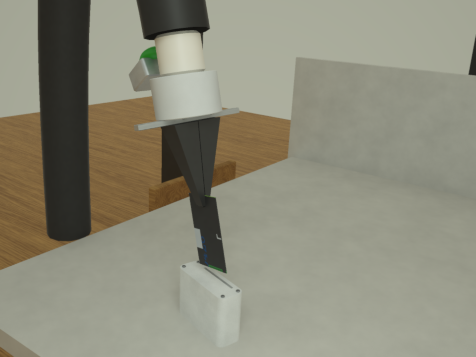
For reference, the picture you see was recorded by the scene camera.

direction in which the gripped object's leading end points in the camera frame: [0.13, 0.98, 0.17]
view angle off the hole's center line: 61°
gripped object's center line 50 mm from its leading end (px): (206, 226)
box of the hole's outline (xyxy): [203, 267, 233, 288]
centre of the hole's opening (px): (217, 277)
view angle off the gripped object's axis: 70°
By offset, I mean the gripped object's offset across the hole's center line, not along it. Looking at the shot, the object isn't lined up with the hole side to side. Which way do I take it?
Right
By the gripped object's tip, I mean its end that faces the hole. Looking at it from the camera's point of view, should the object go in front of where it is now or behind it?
behind
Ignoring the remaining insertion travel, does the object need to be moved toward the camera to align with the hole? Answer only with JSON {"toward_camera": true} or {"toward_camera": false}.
{"toward_camera": false}
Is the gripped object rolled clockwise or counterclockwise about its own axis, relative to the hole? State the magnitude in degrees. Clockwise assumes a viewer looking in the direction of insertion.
0°
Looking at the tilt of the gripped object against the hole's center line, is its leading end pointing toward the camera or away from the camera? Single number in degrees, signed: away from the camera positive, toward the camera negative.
-8
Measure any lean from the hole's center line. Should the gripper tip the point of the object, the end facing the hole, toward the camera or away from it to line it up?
Away from it
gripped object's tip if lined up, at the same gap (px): (218, 264)
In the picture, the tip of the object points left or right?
right
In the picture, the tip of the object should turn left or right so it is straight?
left
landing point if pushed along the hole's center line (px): (212, 281)
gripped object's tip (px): (212, 268)
